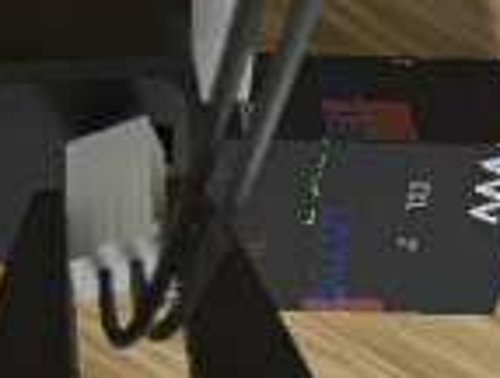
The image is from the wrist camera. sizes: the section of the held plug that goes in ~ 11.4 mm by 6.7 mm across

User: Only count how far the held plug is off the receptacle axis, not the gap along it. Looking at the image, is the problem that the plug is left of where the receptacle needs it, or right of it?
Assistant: It's left of it.

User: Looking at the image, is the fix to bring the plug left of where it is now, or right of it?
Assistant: The fix is to bring it right.

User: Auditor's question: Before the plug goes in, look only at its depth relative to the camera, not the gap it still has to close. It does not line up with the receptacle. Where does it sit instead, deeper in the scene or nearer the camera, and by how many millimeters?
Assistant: Nearer the camera, 2 mm

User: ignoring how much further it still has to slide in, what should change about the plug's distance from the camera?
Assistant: make it farther

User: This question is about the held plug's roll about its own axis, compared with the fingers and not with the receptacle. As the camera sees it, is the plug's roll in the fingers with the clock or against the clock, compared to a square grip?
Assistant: against the clock

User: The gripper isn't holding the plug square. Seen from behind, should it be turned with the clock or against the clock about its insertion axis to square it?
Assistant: It should be turned with the clock.

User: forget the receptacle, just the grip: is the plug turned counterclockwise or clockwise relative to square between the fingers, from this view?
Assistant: counterclockwise

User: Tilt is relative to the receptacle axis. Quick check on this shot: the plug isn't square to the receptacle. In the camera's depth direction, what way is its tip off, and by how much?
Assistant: Toward the camera, 5°

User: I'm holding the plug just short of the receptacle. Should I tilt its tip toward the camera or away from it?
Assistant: Away from the camera.

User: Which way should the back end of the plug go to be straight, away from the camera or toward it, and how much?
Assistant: Toward the camera, 5 degrees.

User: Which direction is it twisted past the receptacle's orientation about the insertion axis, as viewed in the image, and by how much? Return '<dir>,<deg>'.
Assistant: counterclockwise,21

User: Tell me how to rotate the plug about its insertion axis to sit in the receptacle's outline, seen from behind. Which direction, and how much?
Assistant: Clockwise, 21 degrees

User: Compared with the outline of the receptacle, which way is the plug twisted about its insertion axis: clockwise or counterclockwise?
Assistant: It's twisted counterclockwise.
